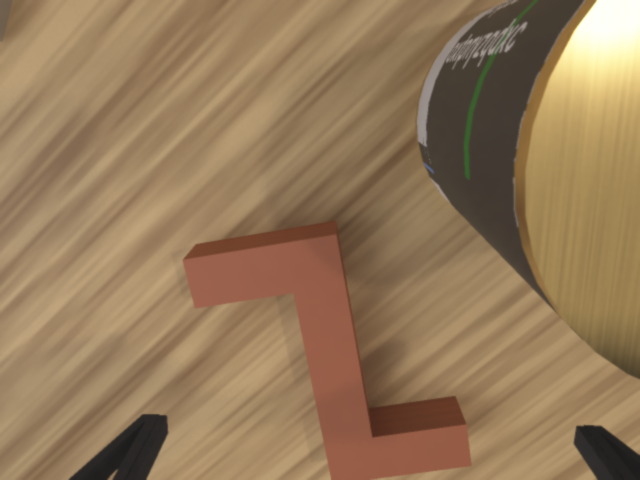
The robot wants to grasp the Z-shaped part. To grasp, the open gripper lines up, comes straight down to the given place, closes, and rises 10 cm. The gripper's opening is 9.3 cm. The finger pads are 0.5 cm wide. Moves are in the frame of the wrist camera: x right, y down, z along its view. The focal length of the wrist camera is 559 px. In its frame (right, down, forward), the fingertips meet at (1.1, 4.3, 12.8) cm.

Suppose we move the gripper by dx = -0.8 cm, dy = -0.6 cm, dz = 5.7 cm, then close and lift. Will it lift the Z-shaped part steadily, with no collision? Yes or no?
No
